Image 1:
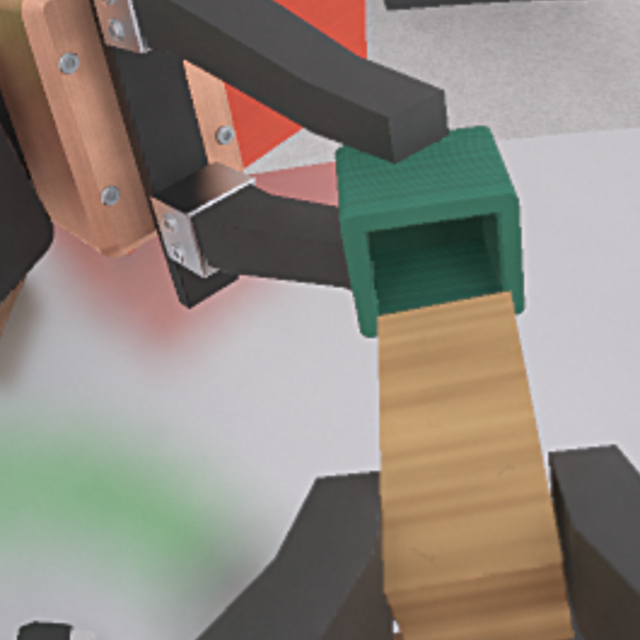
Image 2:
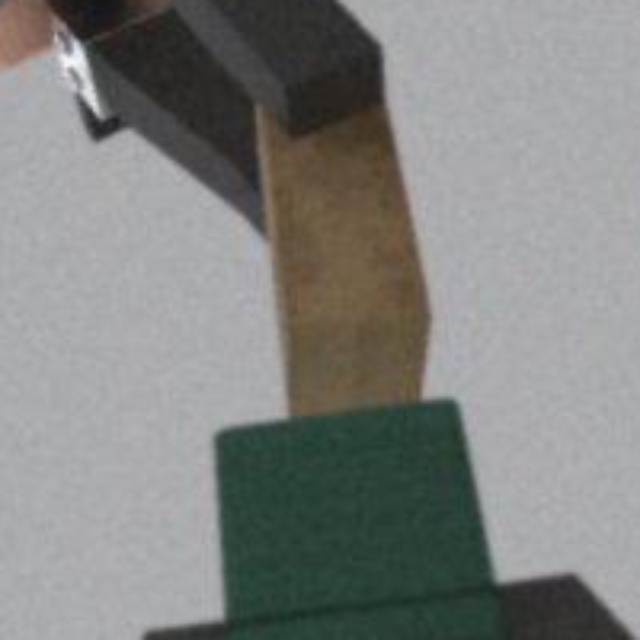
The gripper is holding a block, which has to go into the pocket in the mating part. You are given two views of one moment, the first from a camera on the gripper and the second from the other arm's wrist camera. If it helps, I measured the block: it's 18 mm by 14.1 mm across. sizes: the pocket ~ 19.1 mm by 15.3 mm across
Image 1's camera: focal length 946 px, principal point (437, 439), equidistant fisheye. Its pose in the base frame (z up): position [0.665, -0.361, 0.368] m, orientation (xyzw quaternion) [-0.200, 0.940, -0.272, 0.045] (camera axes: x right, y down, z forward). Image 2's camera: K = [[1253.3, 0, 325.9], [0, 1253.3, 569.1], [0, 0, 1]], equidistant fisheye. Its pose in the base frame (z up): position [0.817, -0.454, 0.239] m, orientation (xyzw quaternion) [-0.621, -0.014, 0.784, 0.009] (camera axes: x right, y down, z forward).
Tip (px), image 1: (453, 343)
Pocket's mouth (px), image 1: (436, 268)
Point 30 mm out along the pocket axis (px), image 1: (466, 401)
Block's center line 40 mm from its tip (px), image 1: (478, 576)
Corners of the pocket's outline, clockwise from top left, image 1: (365, 234), (497, 215), (503, 300), (379, 319)
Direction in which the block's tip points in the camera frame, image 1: [-0.06, -0.69, 0.72]
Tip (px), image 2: (357, 376)
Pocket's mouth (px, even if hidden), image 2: (346, 496)
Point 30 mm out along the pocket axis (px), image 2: (316, 275)
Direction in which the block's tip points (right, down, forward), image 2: [0.11, 0.88, -0.47]
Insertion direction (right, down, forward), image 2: [0.10, 0.84, -0.53]
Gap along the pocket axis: 14.8 mm
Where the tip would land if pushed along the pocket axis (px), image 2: (375, 493)
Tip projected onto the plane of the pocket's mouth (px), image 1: (439, 283)
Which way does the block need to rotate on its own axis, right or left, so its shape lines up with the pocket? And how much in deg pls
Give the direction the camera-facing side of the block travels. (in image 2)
Left, 6°
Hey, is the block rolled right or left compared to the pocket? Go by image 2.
Right
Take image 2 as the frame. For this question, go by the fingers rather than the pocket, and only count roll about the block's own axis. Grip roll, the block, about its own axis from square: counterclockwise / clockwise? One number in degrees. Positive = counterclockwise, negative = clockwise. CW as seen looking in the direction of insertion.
+6
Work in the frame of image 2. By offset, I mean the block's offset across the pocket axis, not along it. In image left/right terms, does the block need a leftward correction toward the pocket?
Yes
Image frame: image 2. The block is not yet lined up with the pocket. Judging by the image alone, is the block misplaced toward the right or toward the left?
Toward the right
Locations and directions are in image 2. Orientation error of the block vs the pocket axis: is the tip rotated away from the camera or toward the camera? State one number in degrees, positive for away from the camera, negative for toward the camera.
+4
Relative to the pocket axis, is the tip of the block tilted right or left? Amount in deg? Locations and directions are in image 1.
Right, 4°
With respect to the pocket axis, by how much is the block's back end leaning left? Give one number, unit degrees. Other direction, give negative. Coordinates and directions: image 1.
+4
